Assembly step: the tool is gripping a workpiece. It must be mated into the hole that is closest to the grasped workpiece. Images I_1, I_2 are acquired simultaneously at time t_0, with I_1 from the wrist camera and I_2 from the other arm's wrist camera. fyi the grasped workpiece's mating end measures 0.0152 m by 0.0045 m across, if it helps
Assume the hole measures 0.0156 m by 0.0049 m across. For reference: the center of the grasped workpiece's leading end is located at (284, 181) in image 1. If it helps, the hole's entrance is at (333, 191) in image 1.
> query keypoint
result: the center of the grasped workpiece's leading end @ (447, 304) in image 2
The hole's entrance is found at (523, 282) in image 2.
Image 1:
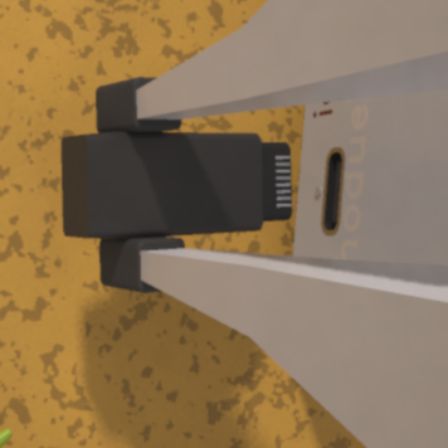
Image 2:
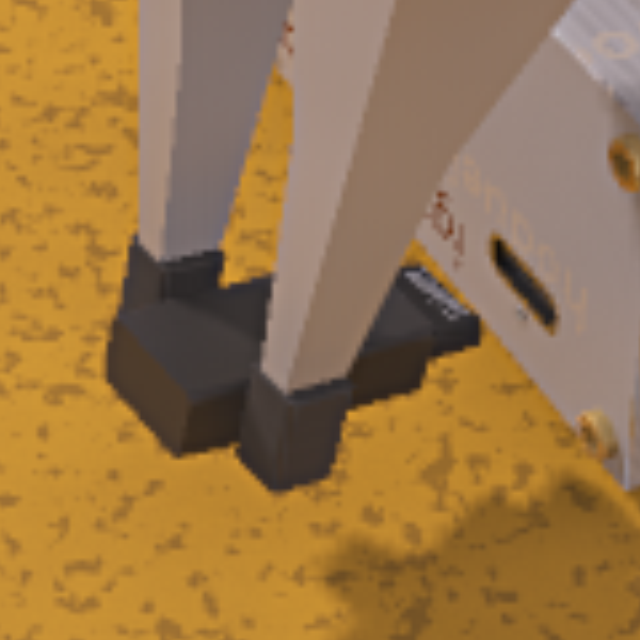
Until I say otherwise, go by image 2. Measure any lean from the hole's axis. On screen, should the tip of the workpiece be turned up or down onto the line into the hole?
up
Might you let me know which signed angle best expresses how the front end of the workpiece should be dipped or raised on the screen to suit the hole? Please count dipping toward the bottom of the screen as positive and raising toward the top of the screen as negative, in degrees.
-3°
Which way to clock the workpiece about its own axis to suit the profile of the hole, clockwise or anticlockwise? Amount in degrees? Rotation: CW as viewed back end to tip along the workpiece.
0°
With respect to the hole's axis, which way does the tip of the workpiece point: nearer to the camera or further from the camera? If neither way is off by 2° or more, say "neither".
further
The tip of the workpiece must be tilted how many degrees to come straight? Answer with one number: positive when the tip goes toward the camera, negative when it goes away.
+14°
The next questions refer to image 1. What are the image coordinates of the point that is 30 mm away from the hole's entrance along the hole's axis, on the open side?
(193, 174)
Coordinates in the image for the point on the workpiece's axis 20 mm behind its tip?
(200, 183)
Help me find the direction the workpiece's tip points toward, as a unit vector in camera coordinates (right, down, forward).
[0.87, -0.01, 0.49]
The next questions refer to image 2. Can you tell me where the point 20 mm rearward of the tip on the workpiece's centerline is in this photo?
(321, 338)
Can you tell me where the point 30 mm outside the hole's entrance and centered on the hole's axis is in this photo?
(316, 354)
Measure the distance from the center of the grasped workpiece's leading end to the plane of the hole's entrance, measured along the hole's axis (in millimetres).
11
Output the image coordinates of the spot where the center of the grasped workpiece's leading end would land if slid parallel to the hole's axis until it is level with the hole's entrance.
(519, 278)
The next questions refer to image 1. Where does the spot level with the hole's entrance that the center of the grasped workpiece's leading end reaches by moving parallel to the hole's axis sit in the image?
(333, 187)
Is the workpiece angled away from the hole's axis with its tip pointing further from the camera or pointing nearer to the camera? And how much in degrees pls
13° further
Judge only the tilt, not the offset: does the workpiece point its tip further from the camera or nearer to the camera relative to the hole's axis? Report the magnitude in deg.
13° further
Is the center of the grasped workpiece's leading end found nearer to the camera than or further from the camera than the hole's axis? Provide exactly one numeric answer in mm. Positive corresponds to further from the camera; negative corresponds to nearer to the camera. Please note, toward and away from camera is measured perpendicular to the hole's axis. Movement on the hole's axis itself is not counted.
0
